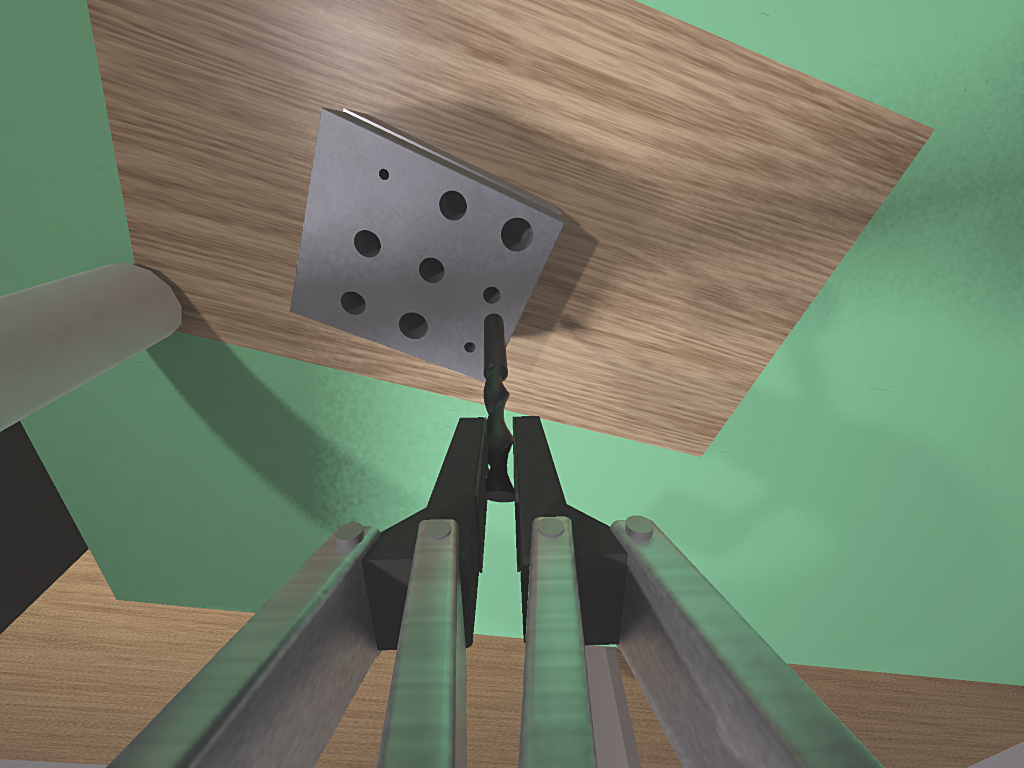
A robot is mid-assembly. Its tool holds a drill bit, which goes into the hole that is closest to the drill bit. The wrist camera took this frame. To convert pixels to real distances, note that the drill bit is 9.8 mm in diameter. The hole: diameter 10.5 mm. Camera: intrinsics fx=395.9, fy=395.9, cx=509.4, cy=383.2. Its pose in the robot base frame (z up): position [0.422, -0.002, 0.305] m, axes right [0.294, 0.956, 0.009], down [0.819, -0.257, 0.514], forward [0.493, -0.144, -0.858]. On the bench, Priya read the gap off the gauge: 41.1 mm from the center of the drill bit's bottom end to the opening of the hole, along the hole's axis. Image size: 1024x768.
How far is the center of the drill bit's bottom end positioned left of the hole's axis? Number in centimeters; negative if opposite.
-0.22

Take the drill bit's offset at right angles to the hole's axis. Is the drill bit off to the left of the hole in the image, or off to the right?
It's off to the right.

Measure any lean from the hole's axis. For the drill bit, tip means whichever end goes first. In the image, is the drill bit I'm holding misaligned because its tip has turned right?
No

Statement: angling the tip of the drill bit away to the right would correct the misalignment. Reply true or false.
true

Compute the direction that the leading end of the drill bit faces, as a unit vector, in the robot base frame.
[-0.05, -0.03, -1.00]

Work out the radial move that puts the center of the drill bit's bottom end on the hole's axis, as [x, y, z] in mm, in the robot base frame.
[-0.7, -2.1, 0.0]

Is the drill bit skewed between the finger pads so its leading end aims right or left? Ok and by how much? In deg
Left, 2°

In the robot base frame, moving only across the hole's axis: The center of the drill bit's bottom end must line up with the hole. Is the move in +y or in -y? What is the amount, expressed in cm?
-y, 0.21 cm

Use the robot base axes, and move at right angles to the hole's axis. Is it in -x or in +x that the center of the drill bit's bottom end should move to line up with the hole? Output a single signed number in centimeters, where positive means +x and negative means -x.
-0.07

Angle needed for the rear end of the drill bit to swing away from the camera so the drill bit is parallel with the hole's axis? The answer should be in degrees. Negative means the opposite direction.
-2

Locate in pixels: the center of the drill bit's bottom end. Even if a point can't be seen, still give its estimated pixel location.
(493, 321)

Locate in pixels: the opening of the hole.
(491, 295)

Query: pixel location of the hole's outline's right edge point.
(500, 296)

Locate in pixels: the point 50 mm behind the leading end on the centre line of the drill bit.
(495, 374)

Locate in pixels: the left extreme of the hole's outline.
(482, 294)

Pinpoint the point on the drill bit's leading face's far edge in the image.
(493, 328)

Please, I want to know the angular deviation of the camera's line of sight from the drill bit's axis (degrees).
24°

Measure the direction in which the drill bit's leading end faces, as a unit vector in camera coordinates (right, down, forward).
[-0.05, -0.55, 0.83]

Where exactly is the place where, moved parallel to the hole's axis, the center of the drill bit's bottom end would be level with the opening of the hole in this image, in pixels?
(495, 295)

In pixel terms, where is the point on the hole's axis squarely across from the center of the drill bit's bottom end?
(489, 321)

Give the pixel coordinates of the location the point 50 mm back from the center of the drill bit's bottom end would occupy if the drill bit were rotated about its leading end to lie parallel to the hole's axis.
(490, 369)

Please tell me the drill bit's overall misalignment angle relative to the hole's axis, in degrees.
3°
